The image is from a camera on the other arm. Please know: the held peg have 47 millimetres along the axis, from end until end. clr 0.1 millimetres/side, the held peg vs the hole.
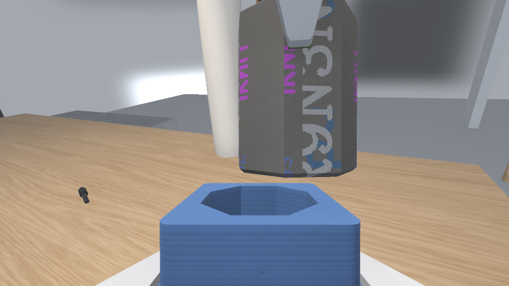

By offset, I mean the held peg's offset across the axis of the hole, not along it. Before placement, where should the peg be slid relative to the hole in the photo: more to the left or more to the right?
It should be slid more to the left.

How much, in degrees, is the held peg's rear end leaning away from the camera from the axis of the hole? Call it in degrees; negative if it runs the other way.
0

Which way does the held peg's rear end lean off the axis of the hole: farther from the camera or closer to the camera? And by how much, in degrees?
0°
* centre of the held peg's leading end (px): (293, 168)
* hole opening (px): (259, 196)
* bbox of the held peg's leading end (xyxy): [242, 163, 349, 177]
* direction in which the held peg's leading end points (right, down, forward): [0.00, 1.00, 0.01]
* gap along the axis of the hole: 9.8 mm
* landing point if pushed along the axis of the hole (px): (293, 198)
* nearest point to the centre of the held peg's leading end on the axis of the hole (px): (259, 168)
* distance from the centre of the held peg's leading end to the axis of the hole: 11.4 mm
